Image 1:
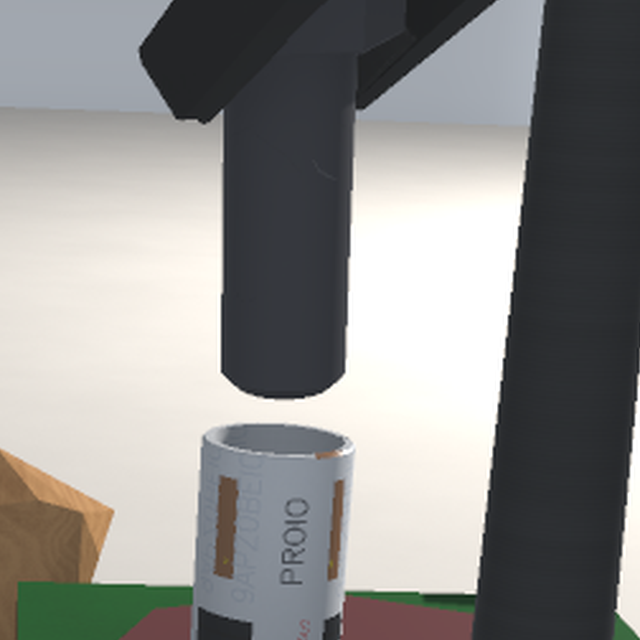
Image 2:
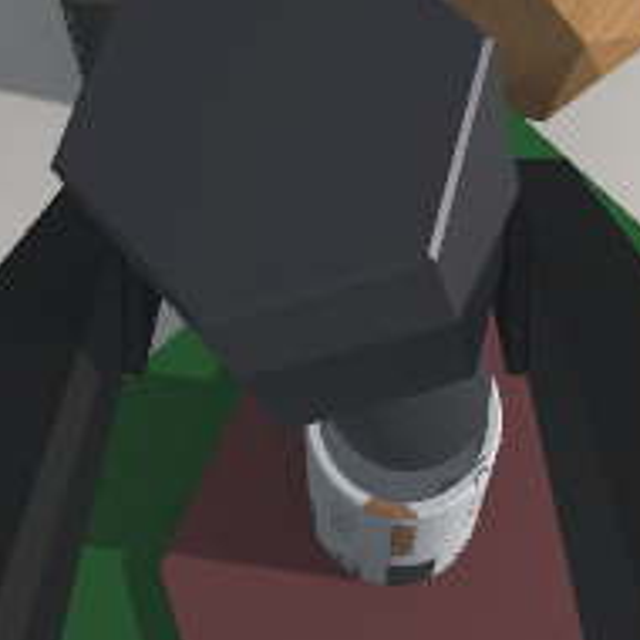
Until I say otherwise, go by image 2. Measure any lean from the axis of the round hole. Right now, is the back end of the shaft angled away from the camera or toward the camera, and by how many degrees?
Toward the camera, 4.8 degrees
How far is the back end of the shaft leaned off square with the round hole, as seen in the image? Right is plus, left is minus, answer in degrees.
-8.3°
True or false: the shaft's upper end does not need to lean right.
false
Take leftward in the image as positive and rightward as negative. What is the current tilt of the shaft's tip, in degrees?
-8.3°
